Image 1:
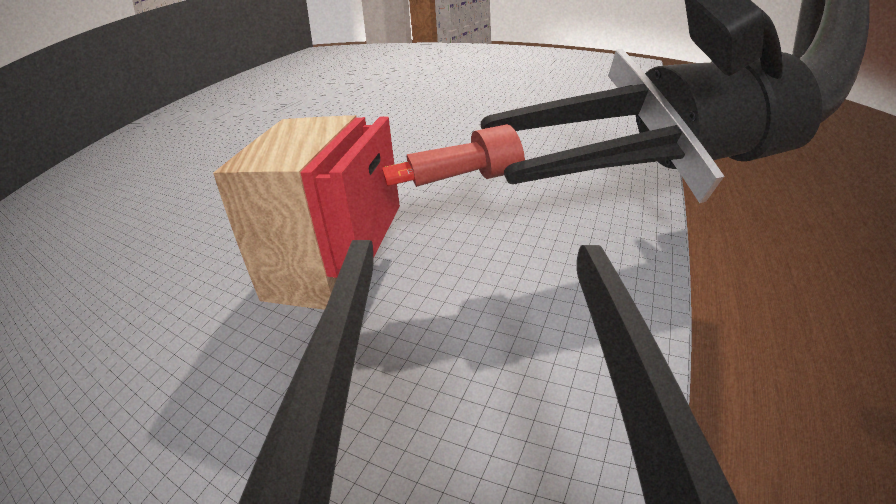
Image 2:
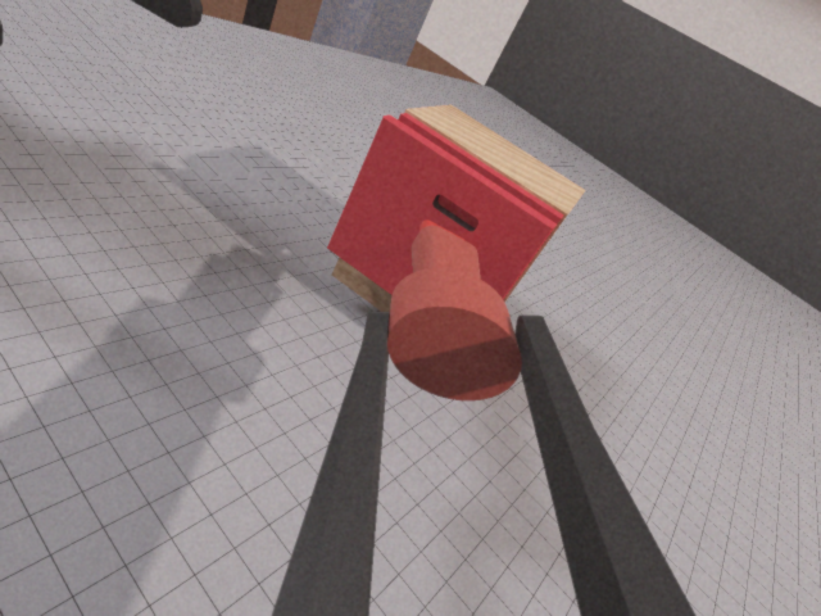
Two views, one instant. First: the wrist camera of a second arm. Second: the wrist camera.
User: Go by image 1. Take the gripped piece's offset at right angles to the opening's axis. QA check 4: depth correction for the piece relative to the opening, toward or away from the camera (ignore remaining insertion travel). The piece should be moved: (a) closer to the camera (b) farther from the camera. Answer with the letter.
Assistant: a
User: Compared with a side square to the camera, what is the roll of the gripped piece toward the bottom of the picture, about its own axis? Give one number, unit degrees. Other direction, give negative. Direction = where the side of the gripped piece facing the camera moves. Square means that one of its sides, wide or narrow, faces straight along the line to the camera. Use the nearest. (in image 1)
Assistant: 22
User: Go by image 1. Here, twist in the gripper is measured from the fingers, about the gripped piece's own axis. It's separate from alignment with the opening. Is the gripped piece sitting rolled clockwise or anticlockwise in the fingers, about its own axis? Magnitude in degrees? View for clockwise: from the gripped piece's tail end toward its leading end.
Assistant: 28° clockwise
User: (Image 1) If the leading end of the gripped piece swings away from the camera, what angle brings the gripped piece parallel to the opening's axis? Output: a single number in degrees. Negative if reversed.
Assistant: 21
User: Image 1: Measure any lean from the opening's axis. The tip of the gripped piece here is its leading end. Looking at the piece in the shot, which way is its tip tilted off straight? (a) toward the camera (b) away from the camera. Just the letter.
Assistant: a
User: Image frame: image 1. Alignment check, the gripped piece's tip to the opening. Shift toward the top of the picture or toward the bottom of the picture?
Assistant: Up
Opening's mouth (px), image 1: (374,163)
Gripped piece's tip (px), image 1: (384,176)
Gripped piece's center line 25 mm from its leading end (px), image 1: (437,164)
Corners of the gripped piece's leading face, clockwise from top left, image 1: (381,167), (385,178), (387,186), (383,175)
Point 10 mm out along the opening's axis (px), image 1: (395,163)
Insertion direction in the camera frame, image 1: [-0.98, -0.05, 0.19]
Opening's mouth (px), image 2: (455,213)
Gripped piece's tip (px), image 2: (442,235)
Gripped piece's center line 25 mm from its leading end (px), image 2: (446,272)
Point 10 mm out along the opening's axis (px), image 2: (443,220)
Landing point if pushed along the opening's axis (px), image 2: (446,232)
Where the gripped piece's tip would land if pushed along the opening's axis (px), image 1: (377,176)
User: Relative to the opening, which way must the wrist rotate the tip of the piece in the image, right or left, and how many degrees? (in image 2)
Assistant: Right, 24 degrees
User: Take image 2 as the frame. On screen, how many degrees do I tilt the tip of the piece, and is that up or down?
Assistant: 8°, down
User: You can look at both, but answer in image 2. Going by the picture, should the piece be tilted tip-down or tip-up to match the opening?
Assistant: tip-down
